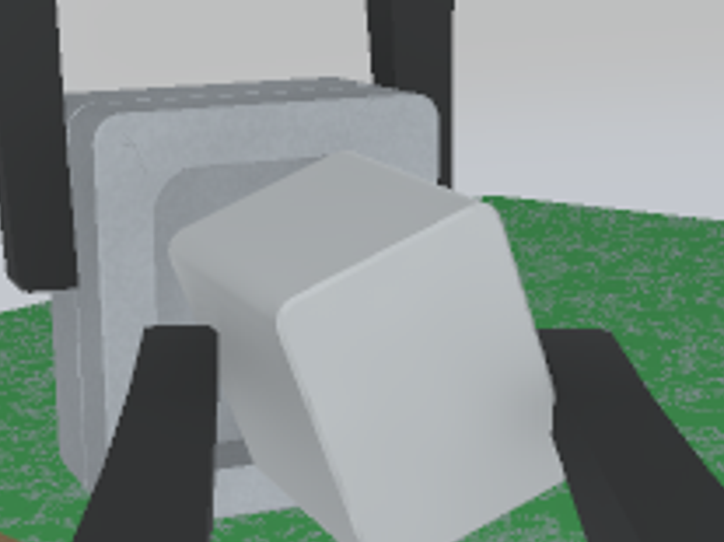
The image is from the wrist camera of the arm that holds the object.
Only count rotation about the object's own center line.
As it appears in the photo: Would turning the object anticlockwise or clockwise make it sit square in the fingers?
Clockwise
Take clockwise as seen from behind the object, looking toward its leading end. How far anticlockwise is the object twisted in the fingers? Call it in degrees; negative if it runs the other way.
22
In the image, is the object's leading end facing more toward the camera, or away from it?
Away
